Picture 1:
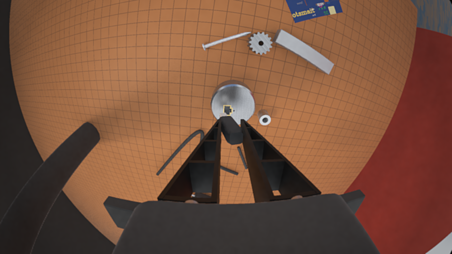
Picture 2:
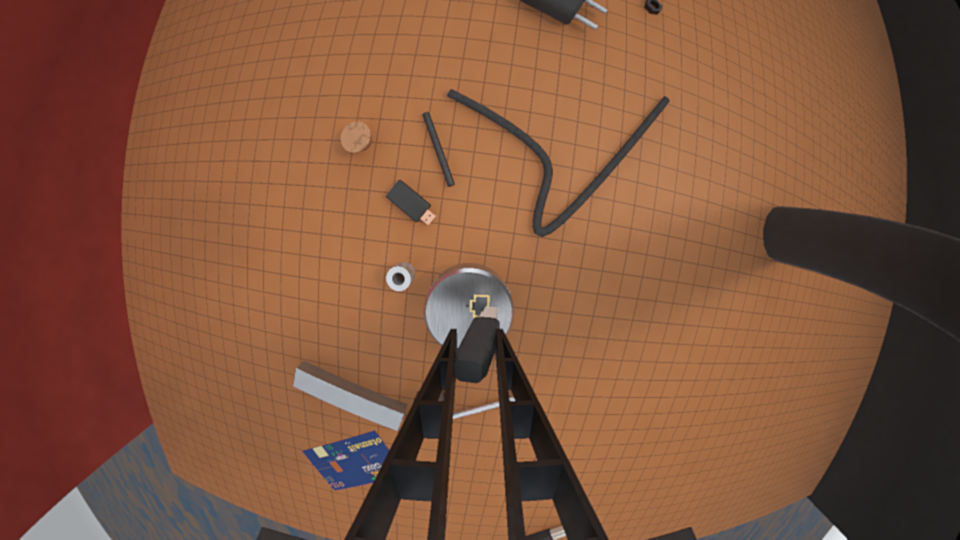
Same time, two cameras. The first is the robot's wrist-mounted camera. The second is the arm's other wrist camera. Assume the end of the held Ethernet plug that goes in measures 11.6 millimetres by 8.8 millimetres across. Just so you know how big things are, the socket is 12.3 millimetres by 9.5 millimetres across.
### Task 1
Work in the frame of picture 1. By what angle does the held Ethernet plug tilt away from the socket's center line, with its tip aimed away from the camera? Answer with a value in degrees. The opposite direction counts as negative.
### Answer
8.4
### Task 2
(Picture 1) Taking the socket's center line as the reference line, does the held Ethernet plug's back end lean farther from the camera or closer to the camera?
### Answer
closer
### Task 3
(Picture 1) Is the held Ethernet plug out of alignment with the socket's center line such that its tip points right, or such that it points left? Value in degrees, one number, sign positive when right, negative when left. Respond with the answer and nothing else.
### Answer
-13.1
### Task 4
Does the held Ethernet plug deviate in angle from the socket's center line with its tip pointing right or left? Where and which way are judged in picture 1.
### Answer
left
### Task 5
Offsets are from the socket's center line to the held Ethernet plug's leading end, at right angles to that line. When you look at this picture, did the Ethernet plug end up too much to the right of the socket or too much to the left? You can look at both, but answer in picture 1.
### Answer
left
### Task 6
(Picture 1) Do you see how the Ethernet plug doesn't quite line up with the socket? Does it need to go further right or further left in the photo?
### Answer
It needs to go further right.
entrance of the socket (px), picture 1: [227, 110]
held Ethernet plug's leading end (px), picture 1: [222, 117]
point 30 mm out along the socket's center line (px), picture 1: [227, 122]
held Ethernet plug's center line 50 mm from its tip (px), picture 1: [234, 136]
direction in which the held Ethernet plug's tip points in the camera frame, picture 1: [-0.22, -0.38, 0.90]
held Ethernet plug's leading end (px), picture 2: [491, 316]
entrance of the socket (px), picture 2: [481, 306]
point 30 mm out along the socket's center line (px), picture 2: [482, 322]
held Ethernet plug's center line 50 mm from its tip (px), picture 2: [470, 365]
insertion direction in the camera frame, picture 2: [-0.01, -0.18, 0.98]
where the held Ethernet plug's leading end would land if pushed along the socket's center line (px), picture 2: [489, 306]
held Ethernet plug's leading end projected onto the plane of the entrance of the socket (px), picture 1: [222, 110]
